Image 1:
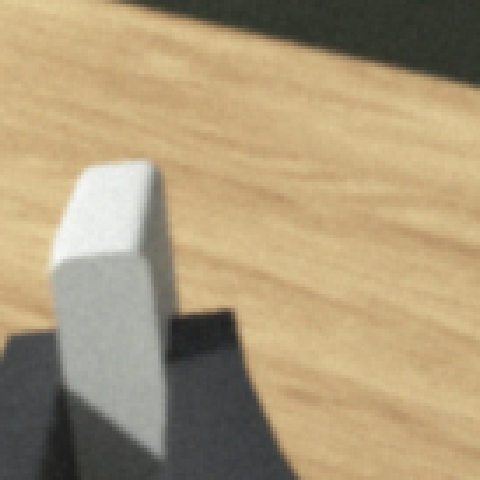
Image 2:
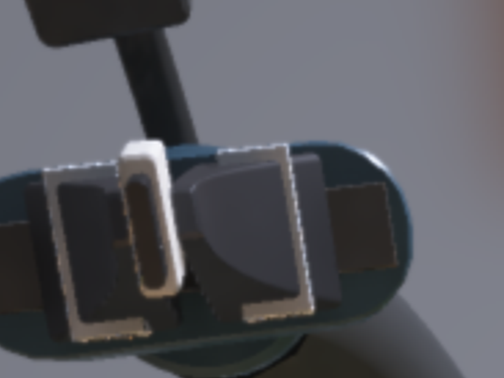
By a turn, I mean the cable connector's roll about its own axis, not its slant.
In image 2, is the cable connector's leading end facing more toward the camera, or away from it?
toward

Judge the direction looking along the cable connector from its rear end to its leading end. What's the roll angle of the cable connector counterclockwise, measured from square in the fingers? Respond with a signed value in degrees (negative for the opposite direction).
0.1
